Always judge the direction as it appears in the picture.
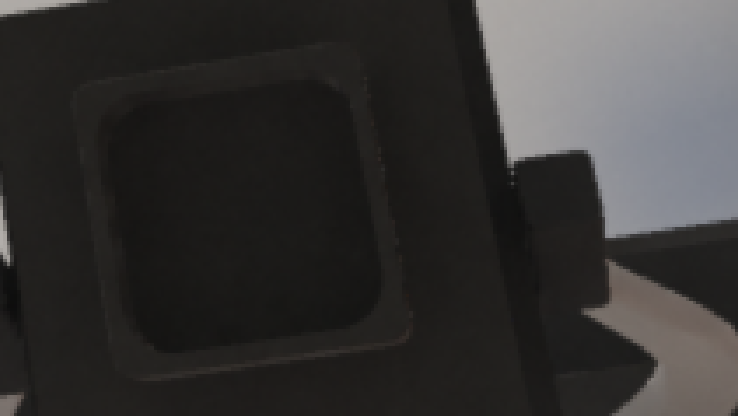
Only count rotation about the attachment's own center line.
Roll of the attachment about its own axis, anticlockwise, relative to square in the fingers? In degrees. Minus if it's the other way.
0
